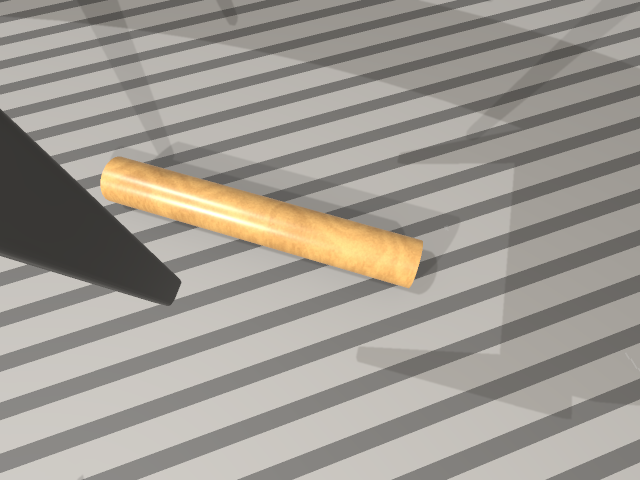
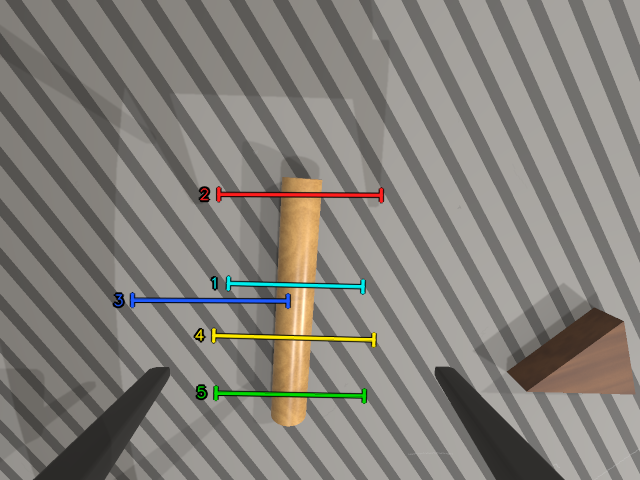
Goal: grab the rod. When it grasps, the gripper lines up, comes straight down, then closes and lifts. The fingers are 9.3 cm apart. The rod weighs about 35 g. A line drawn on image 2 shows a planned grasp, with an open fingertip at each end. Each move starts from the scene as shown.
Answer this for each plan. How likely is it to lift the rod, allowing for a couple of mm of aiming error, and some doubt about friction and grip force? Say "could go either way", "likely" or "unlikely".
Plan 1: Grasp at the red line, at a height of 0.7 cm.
likely
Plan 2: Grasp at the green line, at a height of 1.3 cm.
likely
